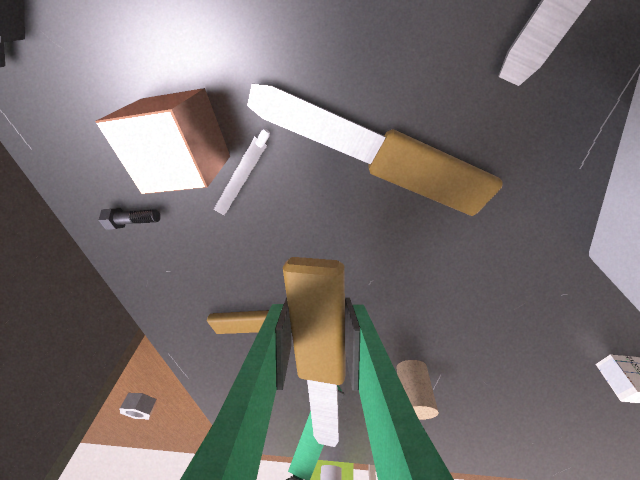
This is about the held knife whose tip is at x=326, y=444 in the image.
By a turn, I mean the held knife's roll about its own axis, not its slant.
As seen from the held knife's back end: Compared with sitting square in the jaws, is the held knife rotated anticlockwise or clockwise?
Clockwise

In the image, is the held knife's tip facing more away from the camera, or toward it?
Away
